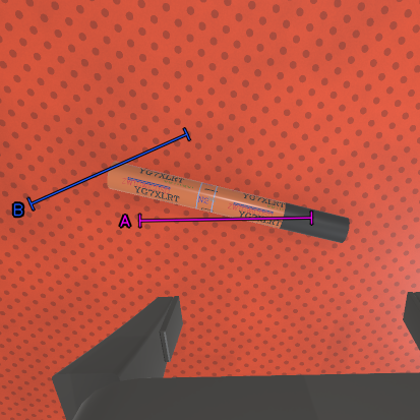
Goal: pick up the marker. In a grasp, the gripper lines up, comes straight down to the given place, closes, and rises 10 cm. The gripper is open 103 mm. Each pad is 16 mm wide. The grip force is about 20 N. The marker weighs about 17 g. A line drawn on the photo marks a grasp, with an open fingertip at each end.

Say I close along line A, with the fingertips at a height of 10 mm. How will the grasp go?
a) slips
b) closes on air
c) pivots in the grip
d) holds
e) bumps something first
e
